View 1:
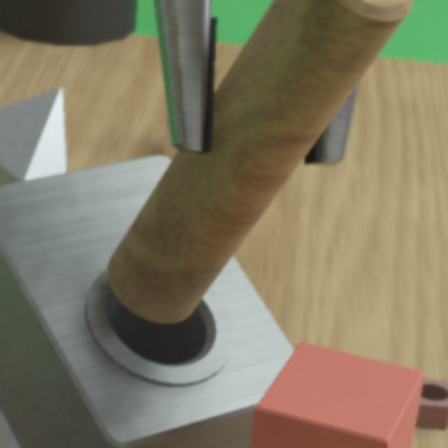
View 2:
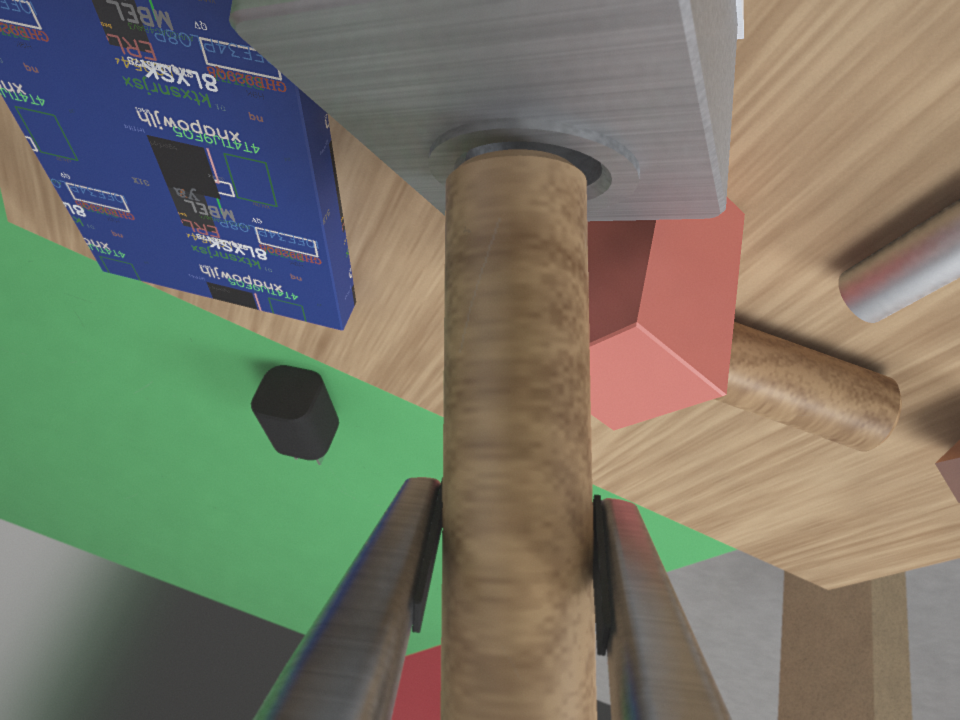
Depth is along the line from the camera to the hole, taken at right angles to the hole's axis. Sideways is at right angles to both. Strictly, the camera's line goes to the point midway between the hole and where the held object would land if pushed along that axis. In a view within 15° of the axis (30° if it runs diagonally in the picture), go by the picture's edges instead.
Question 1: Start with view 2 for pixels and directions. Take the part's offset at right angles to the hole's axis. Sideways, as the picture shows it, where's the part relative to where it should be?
Too far left

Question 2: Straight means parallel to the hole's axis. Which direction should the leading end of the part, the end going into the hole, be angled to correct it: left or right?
right

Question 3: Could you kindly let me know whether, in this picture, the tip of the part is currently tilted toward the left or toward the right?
The tip is tilted toward the left.

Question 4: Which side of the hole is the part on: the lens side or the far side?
the lens side
